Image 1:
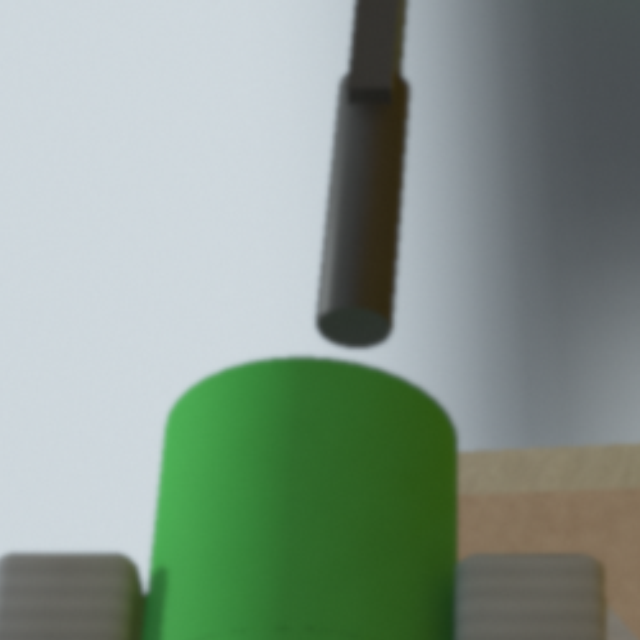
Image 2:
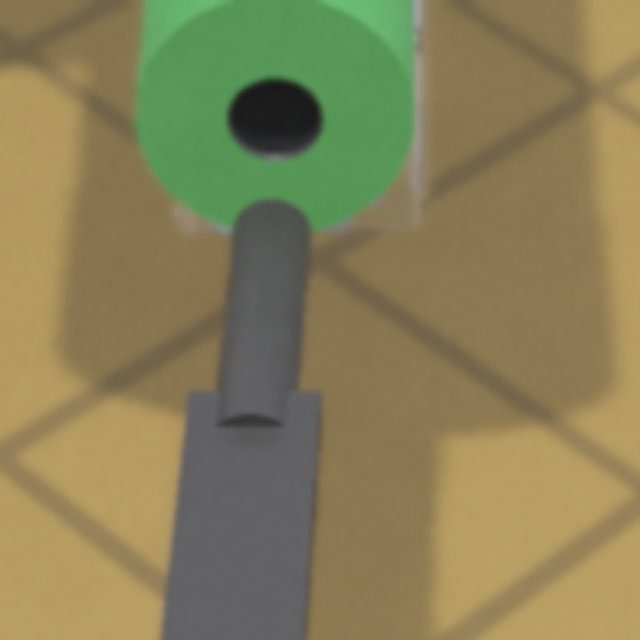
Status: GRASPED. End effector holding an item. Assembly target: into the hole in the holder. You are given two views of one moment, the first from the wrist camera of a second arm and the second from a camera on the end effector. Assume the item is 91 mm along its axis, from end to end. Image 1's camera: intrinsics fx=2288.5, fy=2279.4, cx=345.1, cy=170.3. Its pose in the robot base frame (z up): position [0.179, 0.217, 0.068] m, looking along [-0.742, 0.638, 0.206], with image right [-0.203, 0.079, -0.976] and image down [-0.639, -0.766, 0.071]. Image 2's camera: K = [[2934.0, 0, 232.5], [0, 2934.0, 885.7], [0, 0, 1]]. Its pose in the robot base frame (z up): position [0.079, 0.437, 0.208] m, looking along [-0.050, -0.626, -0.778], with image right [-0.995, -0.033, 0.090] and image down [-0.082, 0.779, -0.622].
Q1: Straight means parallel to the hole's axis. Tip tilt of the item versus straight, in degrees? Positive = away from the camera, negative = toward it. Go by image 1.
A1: +3°

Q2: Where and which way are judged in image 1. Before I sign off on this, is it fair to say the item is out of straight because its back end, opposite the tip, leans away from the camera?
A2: No

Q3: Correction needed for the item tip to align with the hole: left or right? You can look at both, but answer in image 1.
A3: left

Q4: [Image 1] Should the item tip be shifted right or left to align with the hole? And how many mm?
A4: left, 2.2 mm

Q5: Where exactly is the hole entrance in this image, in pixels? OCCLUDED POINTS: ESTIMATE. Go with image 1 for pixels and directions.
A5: [311, 441]

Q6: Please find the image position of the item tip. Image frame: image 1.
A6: [353, 328]

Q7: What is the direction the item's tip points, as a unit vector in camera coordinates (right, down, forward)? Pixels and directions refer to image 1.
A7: [-0.07, 0.79, -0.61]

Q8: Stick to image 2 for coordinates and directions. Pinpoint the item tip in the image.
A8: [272, 229]

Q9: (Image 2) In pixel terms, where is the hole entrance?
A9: [275, 119]

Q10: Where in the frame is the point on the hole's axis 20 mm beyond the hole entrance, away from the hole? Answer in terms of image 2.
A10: [268, 326]

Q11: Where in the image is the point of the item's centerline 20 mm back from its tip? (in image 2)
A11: [250, 460]

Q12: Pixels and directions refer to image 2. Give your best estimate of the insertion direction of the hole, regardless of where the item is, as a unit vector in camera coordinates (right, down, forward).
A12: [0.03, -0.75, 0.66]

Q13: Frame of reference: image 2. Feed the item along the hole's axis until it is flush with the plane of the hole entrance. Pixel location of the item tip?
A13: [275, 150]

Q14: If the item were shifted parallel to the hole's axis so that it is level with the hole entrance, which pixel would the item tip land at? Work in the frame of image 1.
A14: [348, 440]

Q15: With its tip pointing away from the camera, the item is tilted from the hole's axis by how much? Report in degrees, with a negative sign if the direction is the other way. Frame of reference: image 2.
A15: -2
